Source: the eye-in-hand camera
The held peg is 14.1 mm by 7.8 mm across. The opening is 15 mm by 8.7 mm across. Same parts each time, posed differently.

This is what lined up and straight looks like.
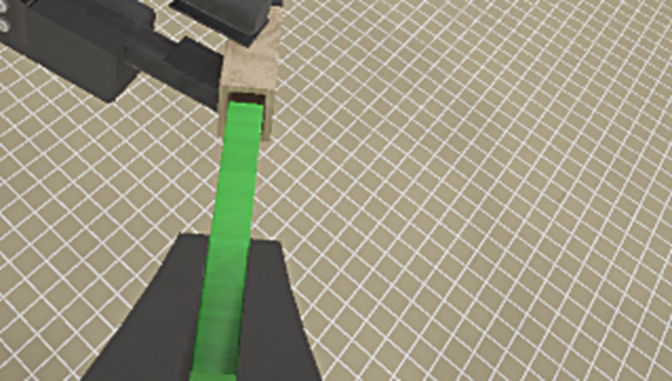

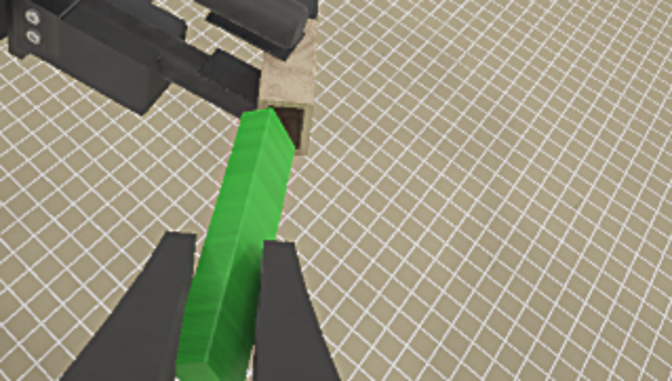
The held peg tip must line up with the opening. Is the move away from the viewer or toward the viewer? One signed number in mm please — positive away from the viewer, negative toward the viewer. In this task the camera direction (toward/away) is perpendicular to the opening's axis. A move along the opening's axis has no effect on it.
0.0

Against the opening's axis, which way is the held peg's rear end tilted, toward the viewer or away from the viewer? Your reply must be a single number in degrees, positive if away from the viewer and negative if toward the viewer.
-3

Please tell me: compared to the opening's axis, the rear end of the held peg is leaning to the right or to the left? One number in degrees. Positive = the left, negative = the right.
7
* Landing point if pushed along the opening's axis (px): [269, 127]
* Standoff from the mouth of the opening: 1.2 mm

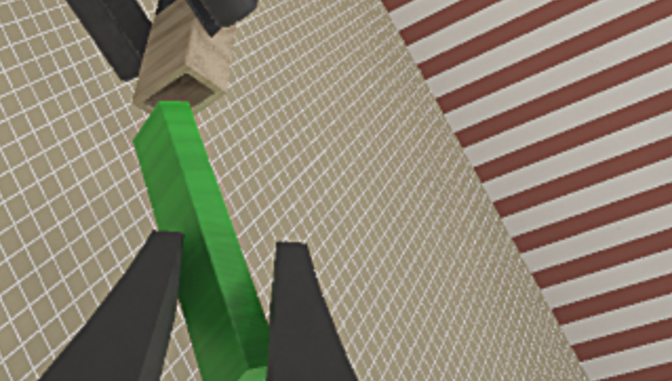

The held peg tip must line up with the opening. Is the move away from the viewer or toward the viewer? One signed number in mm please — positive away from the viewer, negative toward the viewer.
-4.3

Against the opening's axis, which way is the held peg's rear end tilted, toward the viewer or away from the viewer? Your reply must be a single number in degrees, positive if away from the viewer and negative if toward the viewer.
1

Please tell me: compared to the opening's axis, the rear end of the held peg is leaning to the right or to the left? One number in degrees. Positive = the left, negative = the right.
-25
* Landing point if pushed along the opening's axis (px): [163, 107]
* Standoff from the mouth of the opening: 4.0 mm

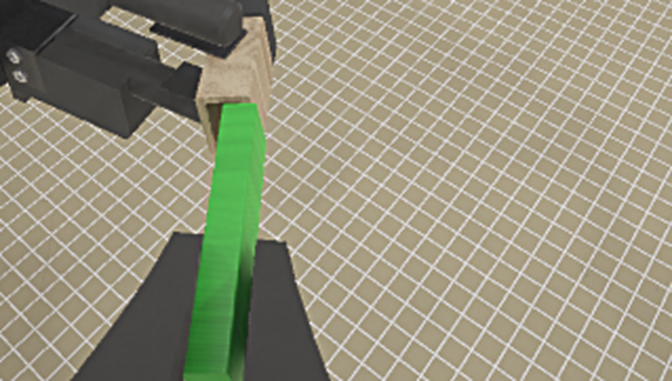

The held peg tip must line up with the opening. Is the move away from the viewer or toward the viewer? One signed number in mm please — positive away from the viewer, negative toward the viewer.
2.6

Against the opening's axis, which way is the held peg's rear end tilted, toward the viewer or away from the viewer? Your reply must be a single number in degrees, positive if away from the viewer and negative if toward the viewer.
3

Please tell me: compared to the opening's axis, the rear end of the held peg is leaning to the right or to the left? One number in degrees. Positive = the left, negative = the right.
-2
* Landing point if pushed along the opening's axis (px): [245, 121]
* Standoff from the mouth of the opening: 0.8 mm

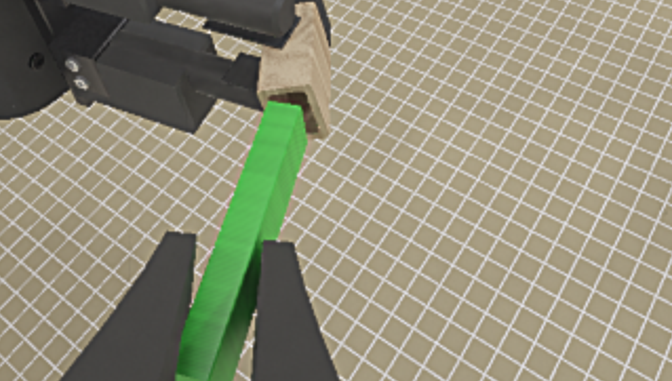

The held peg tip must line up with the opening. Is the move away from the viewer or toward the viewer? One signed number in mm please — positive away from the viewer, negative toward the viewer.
1.4

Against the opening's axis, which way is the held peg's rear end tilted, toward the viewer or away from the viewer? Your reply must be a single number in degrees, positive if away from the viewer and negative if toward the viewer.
5

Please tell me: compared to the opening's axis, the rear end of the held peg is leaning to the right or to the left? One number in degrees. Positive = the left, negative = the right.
13
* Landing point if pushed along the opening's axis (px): [288, 110]
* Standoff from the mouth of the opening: 3.5 mm

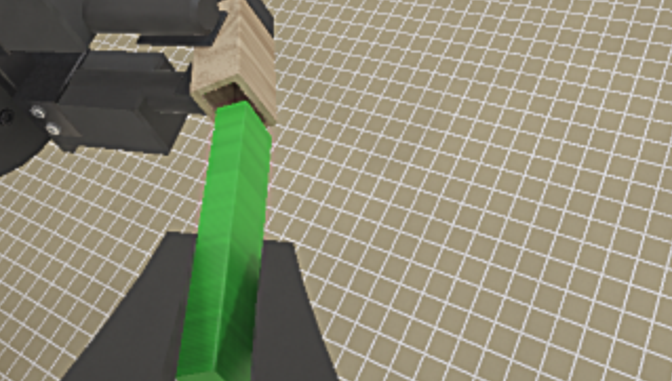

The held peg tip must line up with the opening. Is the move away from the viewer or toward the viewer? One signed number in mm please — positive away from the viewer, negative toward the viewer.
-3.7

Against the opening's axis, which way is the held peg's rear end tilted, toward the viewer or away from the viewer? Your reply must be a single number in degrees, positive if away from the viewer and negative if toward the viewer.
2

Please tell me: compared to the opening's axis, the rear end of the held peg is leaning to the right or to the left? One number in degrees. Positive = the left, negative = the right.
5
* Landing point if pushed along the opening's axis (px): [244, 119]
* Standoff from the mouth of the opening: 1.2 mm

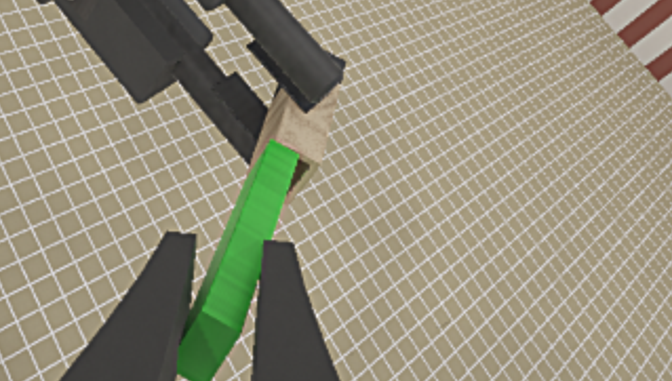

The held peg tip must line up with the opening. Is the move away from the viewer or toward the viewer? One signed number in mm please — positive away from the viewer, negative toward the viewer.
3.8

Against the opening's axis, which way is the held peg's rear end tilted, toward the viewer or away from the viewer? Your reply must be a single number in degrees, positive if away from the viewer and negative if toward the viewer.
-18
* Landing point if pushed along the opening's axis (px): [274, 160]
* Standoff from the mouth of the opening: 2.6 mm

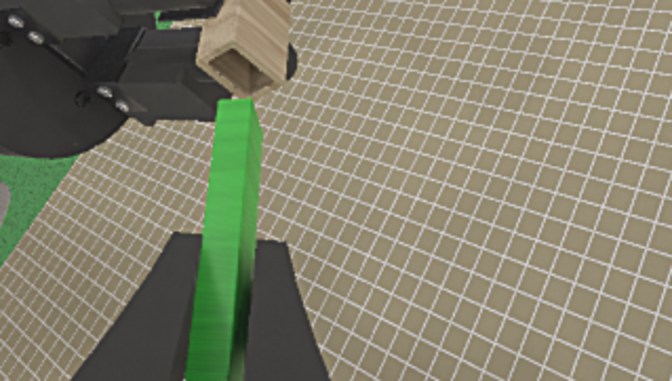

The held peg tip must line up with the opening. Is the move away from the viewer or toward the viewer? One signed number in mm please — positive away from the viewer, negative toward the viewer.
-1.3

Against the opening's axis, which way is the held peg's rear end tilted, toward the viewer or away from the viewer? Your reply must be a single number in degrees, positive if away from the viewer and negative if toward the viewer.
4

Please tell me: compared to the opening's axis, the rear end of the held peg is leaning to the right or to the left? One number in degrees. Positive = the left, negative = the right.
-1
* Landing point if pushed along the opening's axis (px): [246, 77]
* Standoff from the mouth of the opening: 12.2 mm
